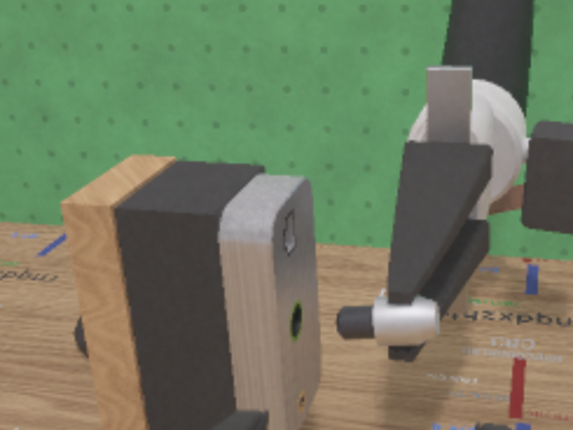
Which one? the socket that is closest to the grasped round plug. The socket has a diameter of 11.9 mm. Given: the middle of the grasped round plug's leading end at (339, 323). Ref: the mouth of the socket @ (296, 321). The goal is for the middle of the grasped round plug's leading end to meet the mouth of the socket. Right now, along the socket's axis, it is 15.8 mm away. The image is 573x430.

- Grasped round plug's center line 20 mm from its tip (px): (395, 320)
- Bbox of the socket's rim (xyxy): [291, 304, 301, 338]
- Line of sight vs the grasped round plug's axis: 75°
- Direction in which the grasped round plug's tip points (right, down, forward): [-0.97, 0.08, 0.23]
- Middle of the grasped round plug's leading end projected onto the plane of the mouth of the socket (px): (295, 319)
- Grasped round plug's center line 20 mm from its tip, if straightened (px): (396, 329)
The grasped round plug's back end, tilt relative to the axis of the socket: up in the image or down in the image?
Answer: Up
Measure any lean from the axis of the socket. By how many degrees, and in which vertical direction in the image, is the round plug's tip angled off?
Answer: 8° down
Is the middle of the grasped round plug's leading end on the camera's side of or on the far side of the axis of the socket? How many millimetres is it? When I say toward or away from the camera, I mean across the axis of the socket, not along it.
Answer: Unclear from this view: somewhere between 6 mm to the camera's side and 6 mm to the far side. A closer look or another angle would help.
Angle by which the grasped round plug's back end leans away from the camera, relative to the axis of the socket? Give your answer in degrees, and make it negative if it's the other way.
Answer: -1
